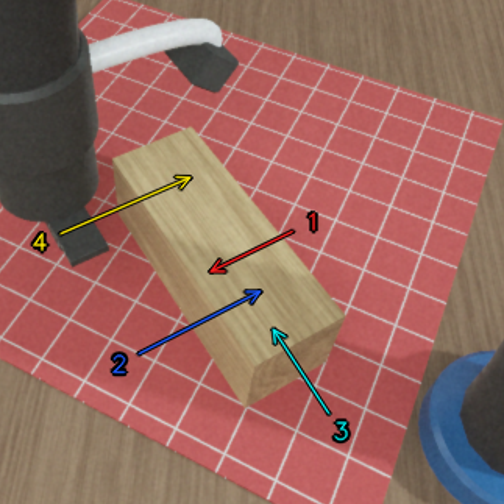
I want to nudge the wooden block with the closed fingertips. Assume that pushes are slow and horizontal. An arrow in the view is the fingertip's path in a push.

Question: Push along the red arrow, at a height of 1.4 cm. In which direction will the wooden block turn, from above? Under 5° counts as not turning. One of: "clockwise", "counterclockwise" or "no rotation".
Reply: no rotation
